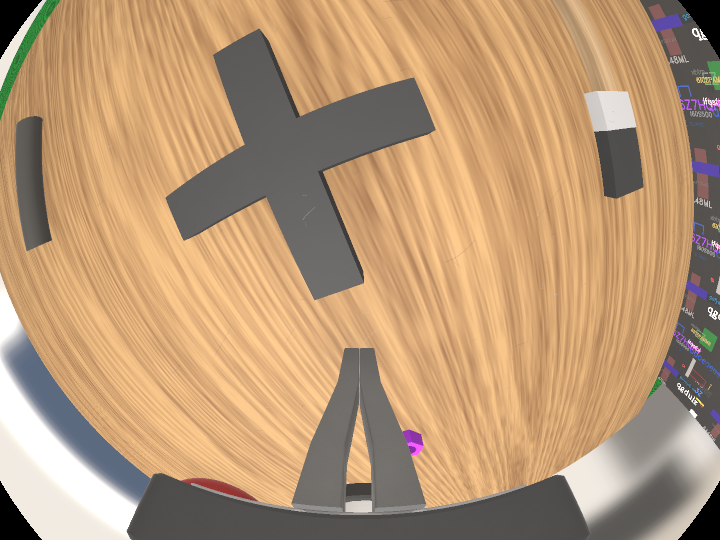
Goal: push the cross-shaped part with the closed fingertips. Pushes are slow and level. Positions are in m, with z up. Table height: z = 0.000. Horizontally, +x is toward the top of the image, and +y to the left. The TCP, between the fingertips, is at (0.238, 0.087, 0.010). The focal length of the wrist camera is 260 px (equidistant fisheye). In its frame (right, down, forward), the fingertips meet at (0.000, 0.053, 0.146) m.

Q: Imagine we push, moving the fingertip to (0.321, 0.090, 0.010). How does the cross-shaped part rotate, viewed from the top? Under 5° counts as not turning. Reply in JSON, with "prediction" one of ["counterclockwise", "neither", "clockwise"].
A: {"prediction": "counterclockwise"}

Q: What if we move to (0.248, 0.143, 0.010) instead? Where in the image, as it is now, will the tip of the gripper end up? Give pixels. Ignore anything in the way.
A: (263, 343)
